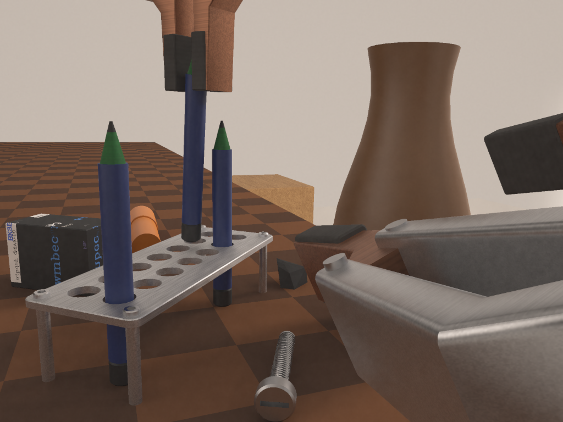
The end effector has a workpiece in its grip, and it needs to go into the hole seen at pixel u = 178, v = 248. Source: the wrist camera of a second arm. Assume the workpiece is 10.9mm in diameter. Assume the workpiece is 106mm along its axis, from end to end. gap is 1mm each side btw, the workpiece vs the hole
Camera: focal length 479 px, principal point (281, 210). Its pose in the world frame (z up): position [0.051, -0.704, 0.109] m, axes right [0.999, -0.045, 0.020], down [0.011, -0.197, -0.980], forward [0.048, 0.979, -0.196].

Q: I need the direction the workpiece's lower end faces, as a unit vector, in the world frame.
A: [-0.06, 0.11, -0.99]
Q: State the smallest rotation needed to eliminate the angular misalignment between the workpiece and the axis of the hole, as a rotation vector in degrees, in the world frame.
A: [-6, -4, 0]
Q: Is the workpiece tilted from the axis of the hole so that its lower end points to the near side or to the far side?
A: Far side
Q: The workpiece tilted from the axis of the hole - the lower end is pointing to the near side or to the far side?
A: Far side
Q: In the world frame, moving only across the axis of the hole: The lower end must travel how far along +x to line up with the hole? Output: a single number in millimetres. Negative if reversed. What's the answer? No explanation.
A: -5.8
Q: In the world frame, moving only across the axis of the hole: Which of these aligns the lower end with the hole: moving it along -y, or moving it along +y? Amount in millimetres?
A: -y, 8.6 mm
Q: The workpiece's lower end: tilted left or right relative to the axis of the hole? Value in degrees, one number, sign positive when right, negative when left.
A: -2.6
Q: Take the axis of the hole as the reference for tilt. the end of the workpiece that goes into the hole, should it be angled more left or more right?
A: right
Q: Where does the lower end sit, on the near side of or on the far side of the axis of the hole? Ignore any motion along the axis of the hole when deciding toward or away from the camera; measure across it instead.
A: Far side
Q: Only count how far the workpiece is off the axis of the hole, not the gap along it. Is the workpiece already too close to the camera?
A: No
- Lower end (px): (191, 239)
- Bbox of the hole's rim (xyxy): [166, 245, 190, 251]
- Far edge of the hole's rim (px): (178, 245)
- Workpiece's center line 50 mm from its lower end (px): (193, 152)
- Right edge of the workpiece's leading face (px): (198, 239)
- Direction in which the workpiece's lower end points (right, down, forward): [-0.09, 0.95, 0.30]
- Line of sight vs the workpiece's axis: 68.8°
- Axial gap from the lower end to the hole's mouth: 3.0 mm
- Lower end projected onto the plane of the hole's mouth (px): (191, 244)
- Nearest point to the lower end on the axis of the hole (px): (178, 243)
